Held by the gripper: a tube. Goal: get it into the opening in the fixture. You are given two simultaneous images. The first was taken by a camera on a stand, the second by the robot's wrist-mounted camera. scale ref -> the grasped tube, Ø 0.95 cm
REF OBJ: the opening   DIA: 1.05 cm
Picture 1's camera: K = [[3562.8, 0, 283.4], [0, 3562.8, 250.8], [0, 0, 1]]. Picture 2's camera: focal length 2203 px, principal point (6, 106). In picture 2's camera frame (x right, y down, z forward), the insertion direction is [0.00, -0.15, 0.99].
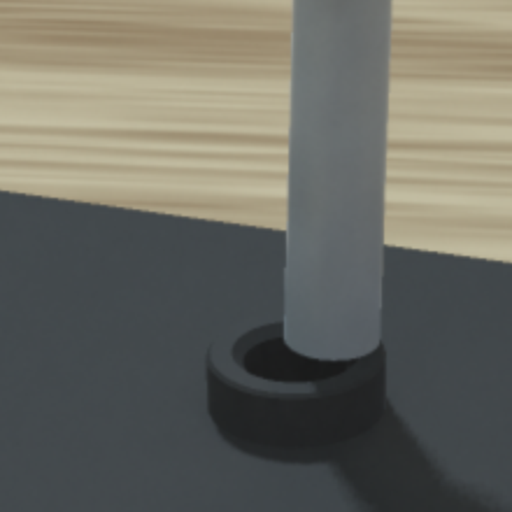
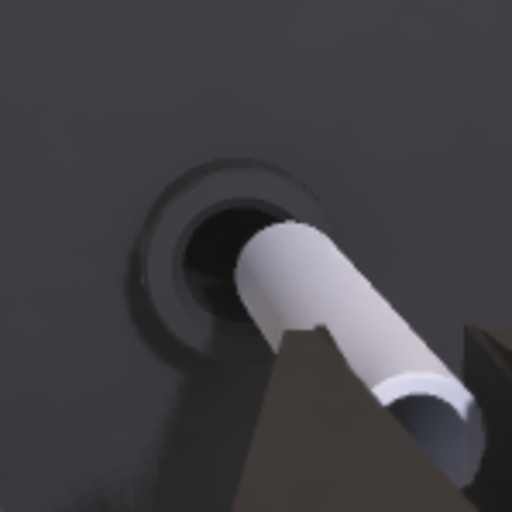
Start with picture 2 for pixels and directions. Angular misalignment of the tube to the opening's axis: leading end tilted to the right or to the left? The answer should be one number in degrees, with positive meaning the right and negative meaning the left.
-3
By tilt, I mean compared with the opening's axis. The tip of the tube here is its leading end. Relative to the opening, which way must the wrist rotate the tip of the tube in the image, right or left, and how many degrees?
Right, 3 degrees
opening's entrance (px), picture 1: (295, 351)
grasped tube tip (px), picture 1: (331, 338)
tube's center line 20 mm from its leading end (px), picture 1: (337, 152)
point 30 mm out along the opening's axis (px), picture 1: (292, 72)
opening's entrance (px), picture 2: (242, 267)
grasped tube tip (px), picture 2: (288, 274)
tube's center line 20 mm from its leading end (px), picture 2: (331, 330)
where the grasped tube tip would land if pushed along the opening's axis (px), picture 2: (288, 274)
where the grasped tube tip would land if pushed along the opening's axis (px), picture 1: (331, 341)
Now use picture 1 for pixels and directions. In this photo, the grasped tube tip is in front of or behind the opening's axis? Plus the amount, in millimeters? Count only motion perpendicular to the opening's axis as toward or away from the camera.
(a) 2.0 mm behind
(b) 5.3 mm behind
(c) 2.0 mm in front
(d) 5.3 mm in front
a
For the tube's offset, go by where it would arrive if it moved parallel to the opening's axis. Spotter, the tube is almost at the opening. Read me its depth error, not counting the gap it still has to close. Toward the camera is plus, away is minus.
-2.0 mm
